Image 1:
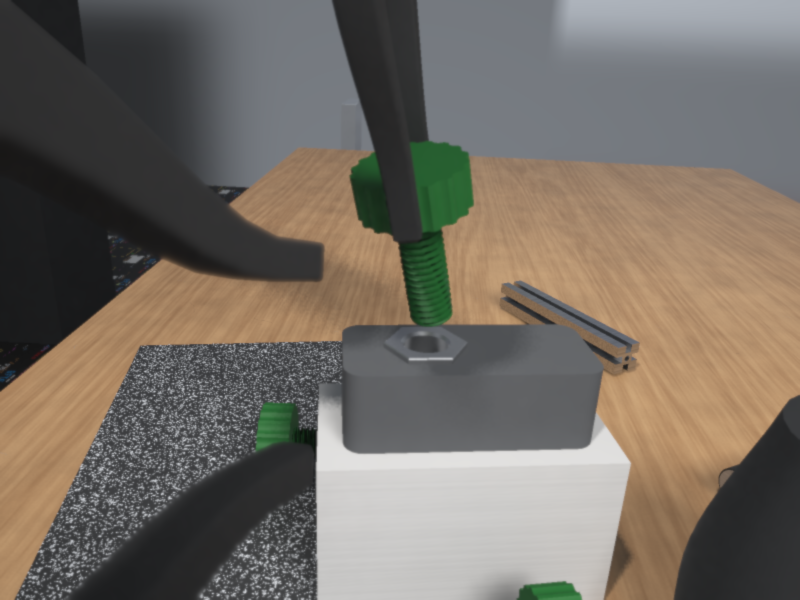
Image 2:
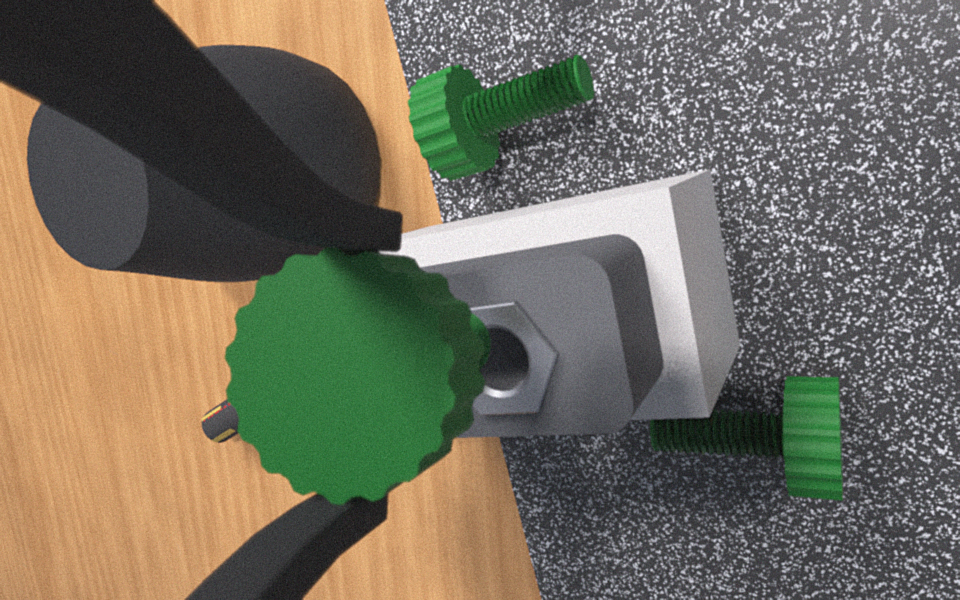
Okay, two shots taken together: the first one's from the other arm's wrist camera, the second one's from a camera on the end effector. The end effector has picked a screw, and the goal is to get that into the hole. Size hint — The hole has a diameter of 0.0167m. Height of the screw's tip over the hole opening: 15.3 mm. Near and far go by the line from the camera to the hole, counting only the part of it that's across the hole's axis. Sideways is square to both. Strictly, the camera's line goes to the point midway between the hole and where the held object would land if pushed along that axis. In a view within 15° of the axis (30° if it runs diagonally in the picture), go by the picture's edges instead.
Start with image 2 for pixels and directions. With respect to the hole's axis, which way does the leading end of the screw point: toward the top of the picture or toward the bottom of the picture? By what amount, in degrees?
down, 5°
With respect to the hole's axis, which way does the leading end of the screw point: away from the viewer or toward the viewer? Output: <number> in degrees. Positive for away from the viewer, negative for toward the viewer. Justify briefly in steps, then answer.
Leading end at (458, 343)
50 mm back along its center line: (359, 369)
If it were straight, that would be at (317, 428)
The difference has a component of 58.9 px toward the viewer
At about 4.55 px/mm, that's 58.9 / 4.55 = 12.9 mm
Its back end leans asin(12.9 / 50) = 15° that way, so its leading end points away from the viewer
=> 15
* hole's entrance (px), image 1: (425, 341)
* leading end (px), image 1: (431, 315)
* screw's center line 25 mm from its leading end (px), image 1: (422, 255)
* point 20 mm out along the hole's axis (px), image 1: (428, 293)
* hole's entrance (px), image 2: (496, 361)
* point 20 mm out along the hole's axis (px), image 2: (458, 388)
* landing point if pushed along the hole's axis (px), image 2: (487, 325)
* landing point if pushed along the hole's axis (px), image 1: (429, 352)
